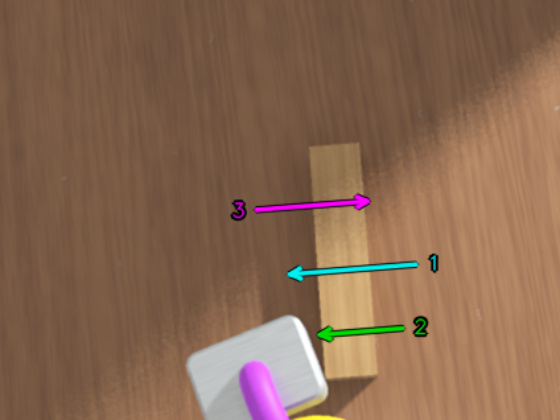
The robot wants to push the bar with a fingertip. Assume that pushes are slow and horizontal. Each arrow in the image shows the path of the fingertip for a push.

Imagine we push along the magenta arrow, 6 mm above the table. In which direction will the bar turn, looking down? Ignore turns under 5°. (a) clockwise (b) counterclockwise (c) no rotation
a
